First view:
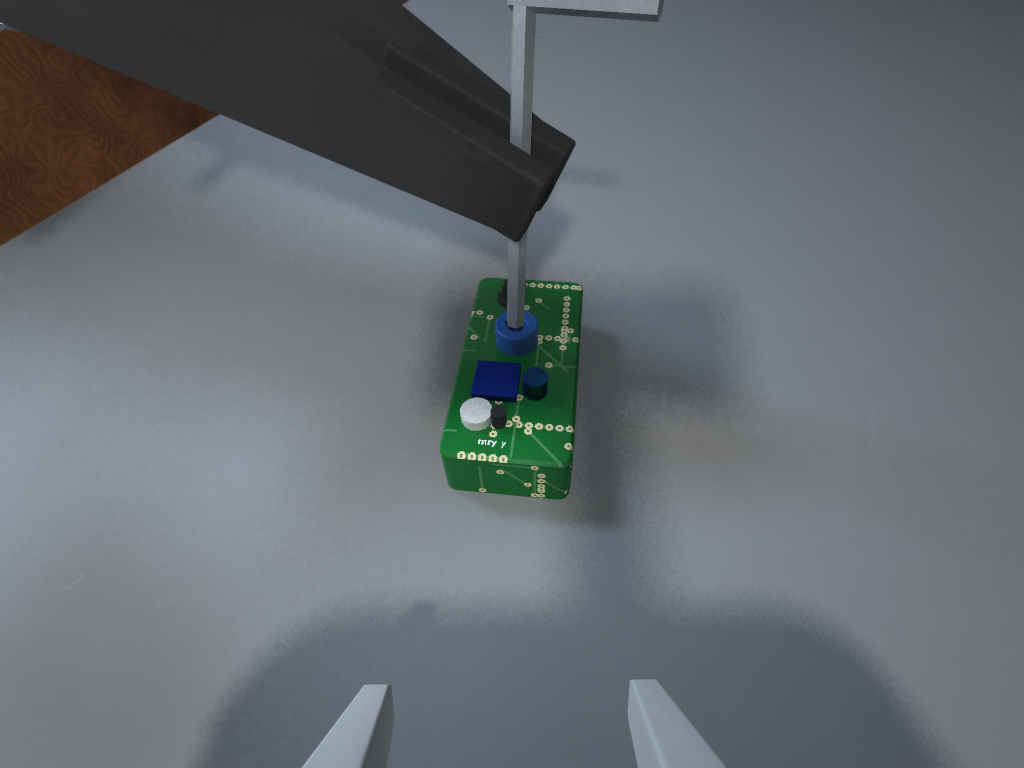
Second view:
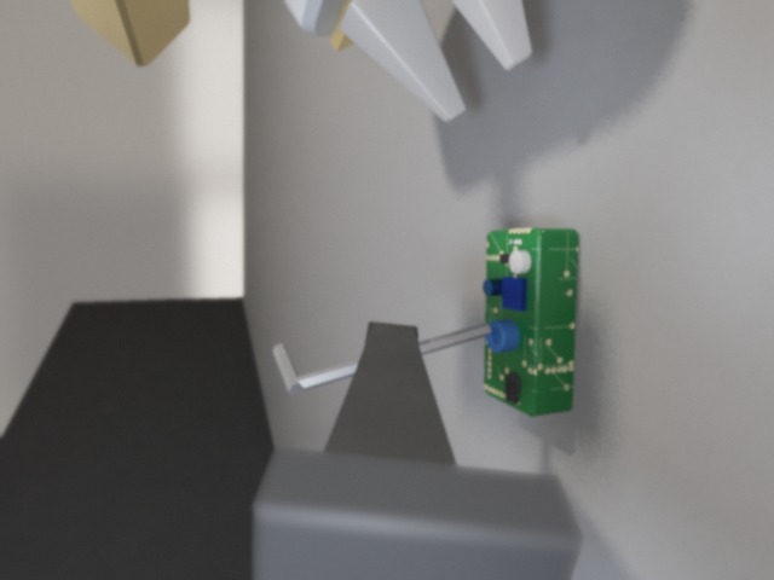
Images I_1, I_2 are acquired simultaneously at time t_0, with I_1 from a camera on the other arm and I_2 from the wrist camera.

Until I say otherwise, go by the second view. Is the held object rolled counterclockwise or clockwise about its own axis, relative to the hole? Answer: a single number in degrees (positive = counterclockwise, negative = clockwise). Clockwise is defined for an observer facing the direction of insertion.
-16
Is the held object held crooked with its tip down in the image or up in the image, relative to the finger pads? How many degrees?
Up, 11 deg
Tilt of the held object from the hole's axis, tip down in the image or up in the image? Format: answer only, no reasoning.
Up
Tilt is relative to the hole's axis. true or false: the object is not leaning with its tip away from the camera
true
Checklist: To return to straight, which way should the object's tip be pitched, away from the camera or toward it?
The tip should be pitched 4° away from the camera.
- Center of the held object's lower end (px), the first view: [515, 324]
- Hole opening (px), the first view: [516, 323]
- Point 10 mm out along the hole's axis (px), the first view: [515, 292]
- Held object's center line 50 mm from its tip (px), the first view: [521, 95]
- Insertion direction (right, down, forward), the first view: [0.03, 0.64, 0.77]
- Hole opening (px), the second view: [493, 336]
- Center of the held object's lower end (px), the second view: [487, 328]
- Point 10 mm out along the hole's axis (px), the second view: [467, 338]
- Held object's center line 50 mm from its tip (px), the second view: [343, 371]
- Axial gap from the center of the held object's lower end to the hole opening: 2.4 mm
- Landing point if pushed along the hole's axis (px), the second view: [494, 328]
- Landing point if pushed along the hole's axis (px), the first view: [515, 331]
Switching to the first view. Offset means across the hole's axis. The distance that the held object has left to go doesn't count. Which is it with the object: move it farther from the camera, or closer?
Move it farther from the camera, 2.7 mm.
